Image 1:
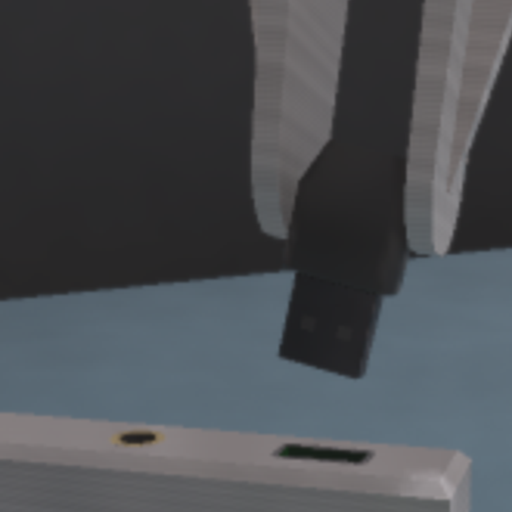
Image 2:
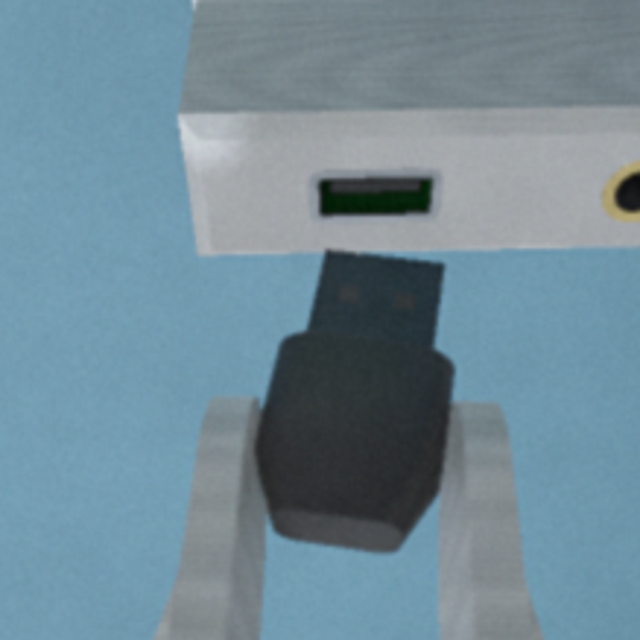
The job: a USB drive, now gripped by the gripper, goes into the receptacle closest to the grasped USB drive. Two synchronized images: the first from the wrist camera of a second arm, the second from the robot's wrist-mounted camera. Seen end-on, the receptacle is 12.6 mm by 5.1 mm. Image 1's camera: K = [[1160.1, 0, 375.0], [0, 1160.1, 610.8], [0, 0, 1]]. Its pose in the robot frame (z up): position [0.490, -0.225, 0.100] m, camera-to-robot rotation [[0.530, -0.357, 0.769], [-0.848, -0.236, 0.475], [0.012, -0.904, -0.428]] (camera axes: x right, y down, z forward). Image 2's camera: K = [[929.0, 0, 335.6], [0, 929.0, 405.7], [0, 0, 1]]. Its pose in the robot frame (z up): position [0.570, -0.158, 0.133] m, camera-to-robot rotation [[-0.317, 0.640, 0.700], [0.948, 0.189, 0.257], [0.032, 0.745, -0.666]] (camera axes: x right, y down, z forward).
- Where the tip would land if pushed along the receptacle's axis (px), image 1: (321, 455)
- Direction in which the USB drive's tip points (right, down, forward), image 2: [0.17, -0.82, 0.55]
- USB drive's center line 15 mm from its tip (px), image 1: (345, 259)
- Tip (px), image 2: (384, 269)

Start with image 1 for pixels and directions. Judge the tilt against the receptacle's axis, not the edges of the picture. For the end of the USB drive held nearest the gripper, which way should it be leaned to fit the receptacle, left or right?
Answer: left

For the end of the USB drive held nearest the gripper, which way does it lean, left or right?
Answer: right
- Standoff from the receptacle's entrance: 0.0129 m
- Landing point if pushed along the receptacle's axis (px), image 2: (376, 192)
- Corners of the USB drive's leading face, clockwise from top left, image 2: (325, 246), (446, 260), (442, 291), (325, 277)
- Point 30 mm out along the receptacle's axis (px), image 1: (322, 241)

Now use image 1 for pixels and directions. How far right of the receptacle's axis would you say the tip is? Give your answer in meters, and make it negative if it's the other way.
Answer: -0.0003

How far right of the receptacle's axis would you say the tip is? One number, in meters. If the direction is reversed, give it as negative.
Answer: -0.0003
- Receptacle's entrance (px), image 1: (323, 454)
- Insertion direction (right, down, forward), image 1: [-0.01, 0.90, 0.43]

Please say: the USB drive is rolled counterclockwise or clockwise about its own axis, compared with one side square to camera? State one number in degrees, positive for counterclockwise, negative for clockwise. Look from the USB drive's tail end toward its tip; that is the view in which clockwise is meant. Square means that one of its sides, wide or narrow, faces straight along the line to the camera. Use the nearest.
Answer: -13
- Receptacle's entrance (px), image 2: (375, 196)
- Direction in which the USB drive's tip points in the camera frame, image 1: [-0.24, 0.91, 0.33]
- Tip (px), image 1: (321, 367)

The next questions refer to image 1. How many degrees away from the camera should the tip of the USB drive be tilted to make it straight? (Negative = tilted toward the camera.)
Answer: 5°
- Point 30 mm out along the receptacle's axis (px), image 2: (395, 398)
